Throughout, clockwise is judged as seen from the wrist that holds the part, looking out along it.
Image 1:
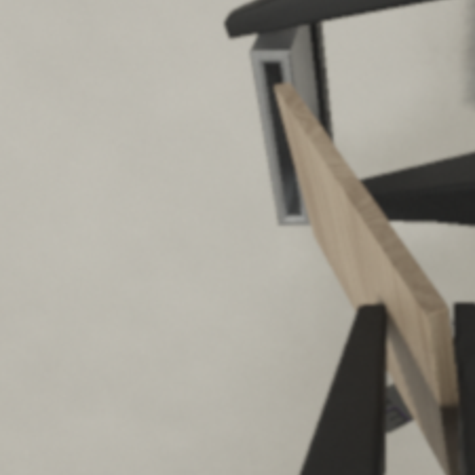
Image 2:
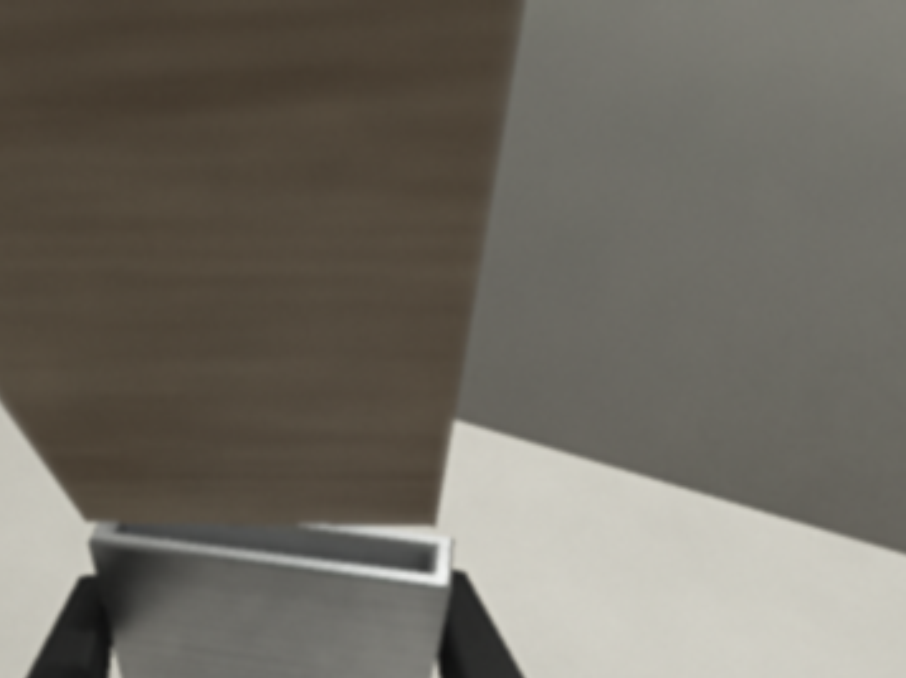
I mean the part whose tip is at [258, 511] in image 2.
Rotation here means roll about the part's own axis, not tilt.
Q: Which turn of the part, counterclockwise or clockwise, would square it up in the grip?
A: Clockwise

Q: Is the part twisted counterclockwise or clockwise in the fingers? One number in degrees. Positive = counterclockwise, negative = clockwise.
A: 6

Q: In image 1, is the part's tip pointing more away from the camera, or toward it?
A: Away

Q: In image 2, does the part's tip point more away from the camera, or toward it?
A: Away
